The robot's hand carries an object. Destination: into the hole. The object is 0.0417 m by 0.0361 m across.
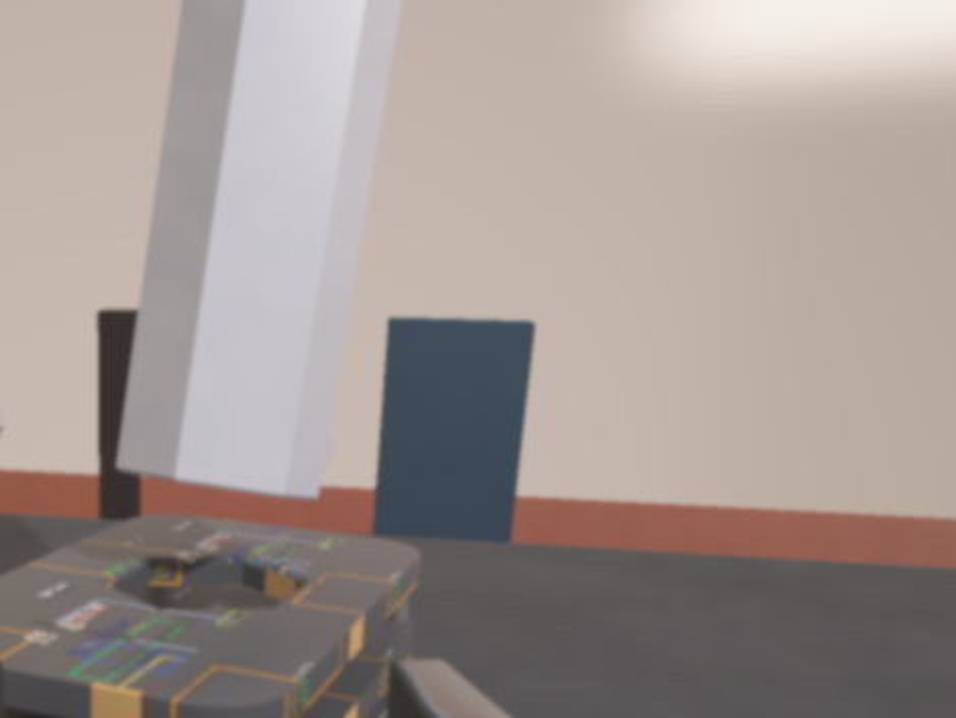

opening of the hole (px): x=205, y=580
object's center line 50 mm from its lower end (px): x=256, y=232
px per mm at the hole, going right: 4.8

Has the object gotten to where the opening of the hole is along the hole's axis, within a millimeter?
no
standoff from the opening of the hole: 19.6 mm
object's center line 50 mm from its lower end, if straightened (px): x=224, y=224
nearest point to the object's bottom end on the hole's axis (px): x=208, y=487
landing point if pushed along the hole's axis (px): x=215, y=578

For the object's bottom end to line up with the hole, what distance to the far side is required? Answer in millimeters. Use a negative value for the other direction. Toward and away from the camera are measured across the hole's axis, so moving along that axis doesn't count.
-1.6

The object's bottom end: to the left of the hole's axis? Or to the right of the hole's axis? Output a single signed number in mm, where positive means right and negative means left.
1.9

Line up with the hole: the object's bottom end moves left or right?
left

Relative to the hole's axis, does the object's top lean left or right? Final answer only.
right

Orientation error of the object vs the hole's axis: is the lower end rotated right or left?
left

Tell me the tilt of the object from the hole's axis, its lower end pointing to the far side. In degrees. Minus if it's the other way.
-10

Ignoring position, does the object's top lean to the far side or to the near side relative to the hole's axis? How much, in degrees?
far side, 10 degrees

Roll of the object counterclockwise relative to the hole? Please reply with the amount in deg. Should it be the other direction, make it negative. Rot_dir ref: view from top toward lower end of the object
-1
